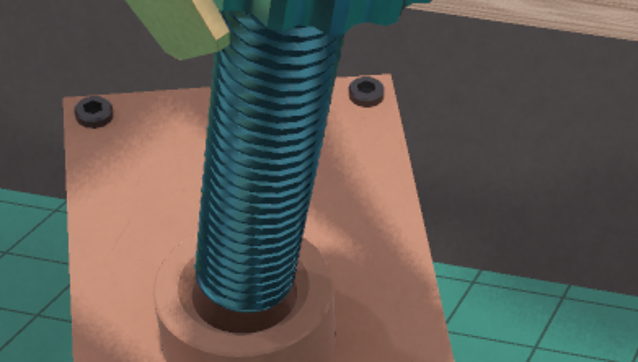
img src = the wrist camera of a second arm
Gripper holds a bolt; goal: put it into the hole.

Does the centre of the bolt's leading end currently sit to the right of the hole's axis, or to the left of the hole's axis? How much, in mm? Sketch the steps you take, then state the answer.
Leading end at (244, 272), hole at (243, 285)
Gap along the axis ≈ 3.9 mm
Pushed straight in, it lands at (246, 288)
Its miss has a component of 2.2 px right
Scale that way ≈ 6.37 px/mm
Offset = 2.2 / 6.37 = 0.3 mm
=> 0.3 mm right

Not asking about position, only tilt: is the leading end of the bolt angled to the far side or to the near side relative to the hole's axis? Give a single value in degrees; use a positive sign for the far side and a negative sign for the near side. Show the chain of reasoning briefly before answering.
Leading end at (244, 272)
50 mm back along its center line: (275, 68)
If it were straight, that would be at (217, 23)
The difference has a component of 41.6 px to the near side
At about 5.09 px/mm, that's 41.6 / 5.09 = 8.2 mm
Its tail end leans asin(8.2 / 50) = 9° that way, so its leading end points to the far side
=> 9

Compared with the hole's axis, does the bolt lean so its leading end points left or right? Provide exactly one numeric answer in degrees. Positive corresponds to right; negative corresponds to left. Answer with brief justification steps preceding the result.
Leading end at (244, 272)
50 mm back along its center line: (275, 68)
If it were straight, that would be at (217, 23)
The difference has a component of 52.5 px right
At about 7.76 px/mm, that's 52.5 / 7.76 = 6.8 mm
Its tail end leans asin(6.8 / 50) = 8° that way, so its leading end points left
=> -8

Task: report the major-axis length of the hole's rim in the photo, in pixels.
106

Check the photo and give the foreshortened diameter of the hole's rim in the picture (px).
78

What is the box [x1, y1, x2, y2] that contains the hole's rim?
[190, 247, 296, 325]

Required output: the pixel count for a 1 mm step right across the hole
6.4

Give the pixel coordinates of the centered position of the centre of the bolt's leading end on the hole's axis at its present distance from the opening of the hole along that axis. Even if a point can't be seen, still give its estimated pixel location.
(242, 269)
